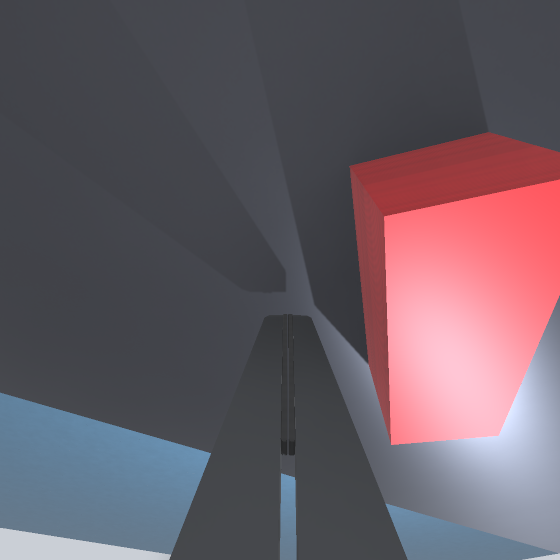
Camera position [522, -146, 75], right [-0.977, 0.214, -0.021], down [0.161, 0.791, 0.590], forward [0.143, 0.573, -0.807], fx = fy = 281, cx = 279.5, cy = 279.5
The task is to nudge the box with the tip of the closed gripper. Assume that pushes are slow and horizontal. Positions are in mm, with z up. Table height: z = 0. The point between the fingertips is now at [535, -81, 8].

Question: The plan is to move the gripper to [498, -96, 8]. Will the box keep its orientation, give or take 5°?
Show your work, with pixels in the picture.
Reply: The push goes from [287, 321] to [407, 265].
In the picture, it goes mostly right.
The center of mass is at [431, 314]. Projected to the push's height, it's at [421, 297].
The push's line passes above the center of mass.
Pushing right, above the center of mass, turns it clockwise.
Answer: No.
